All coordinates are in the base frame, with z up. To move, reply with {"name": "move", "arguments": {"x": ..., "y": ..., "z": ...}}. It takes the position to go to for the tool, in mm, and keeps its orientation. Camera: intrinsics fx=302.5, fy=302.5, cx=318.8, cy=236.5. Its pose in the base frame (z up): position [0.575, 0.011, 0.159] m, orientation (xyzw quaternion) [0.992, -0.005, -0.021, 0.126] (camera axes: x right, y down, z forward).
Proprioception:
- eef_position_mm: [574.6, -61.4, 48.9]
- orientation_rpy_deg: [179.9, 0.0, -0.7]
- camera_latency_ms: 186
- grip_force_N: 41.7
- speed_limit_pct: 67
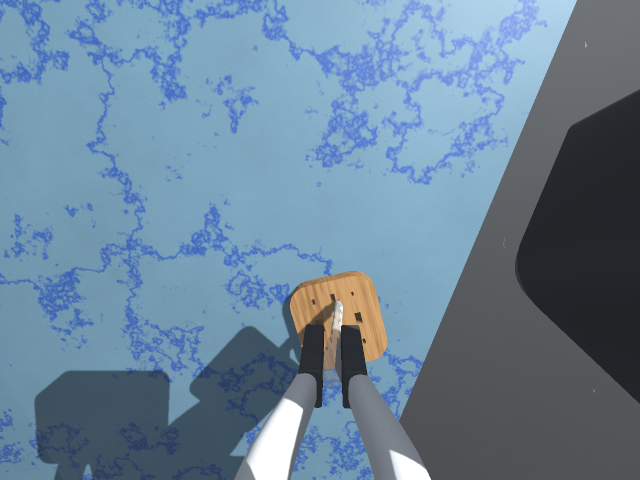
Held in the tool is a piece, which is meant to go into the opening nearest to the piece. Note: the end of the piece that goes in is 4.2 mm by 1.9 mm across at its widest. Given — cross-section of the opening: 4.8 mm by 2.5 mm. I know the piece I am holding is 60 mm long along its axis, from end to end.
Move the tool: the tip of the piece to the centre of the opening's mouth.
{"name": "move", "arguments": {"x": 571.0, "y": -60.3, "z": 46.0}}
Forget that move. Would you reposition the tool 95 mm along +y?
{"name": "move", "arguments": {"x": 574.6, "y": 33.6, "z": 48.9}}
